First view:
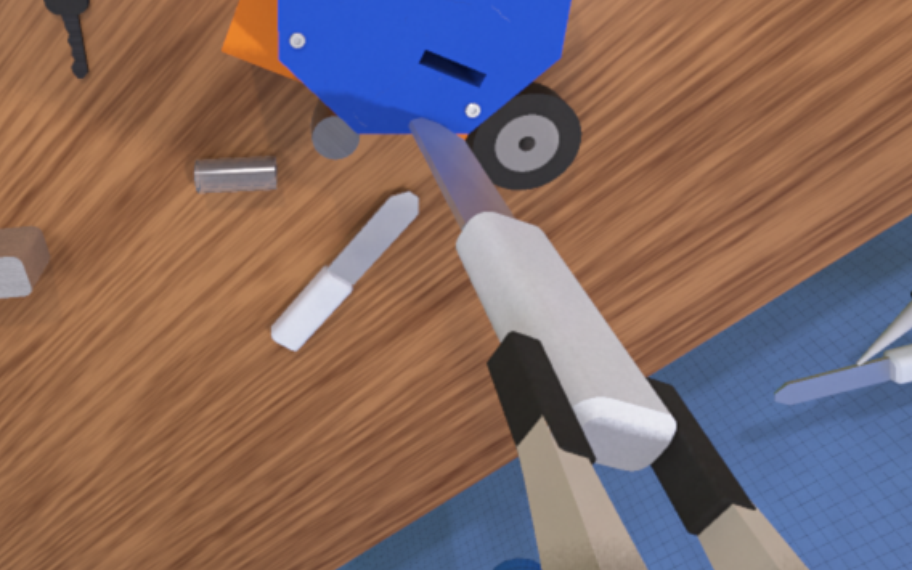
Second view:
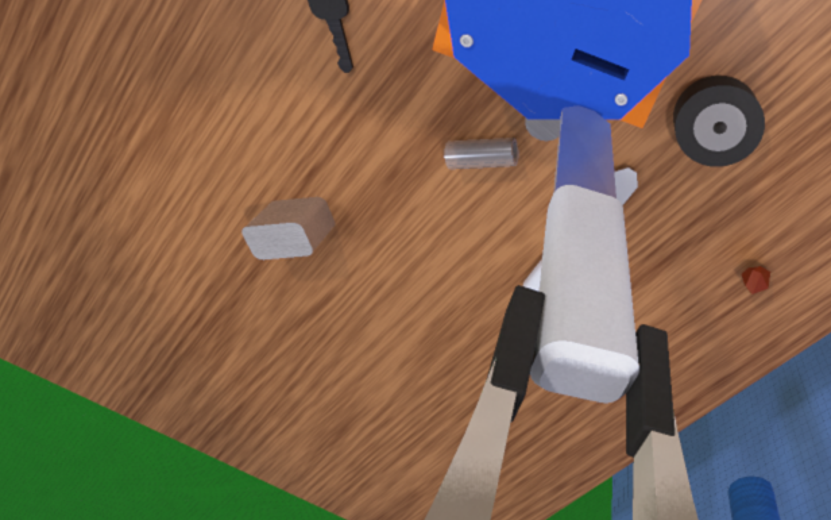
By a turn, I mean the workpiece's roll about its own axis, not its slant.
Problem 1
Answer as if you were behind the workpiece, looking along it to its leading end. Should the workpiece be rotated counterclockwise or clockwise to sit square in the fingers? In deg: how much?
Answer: 0°

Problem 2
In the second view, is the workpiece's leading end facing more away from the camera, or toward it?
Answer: Away
